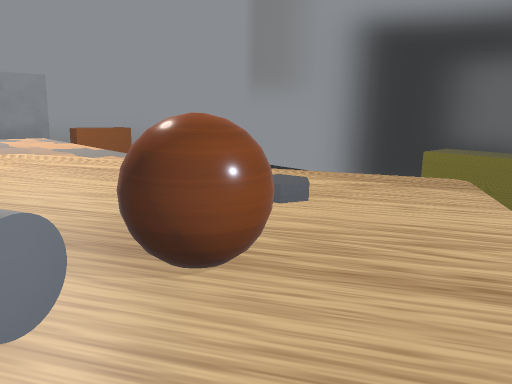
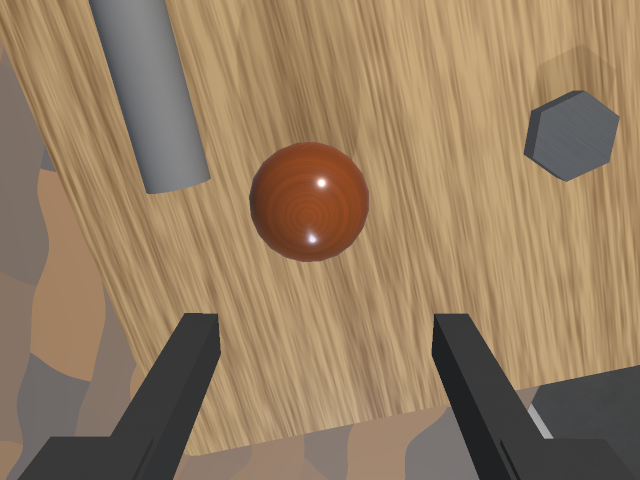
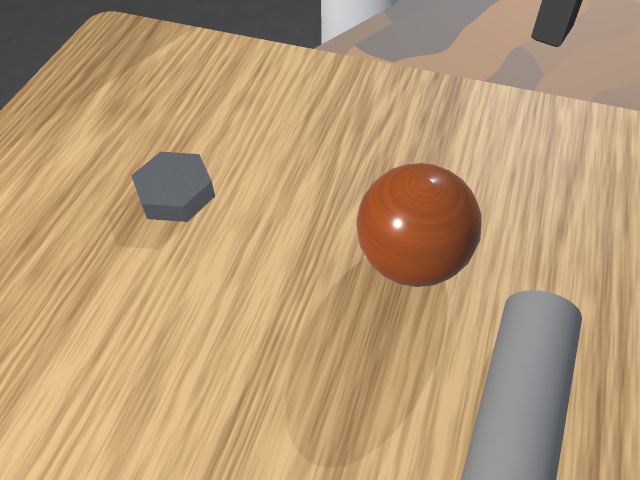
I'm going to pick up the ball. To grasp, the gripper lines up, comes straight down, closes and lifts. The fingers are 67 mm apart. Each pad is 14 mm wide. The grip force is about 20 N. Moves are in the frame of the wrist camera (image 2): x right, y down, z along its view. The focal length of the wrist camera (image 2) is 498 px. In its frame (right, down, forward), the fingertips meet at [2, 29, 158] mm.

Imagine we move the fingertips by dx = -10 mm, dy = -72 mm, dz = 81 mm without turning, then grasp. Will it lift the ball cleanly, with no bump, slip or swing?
No

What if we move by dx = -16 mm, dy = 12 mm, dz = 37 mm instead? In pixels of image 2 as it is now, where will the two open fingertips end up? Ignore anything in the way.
[198, 344] and [369, 345]

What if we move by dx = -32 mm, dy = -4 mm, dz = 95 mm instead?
[194, 289] and [326, 289]
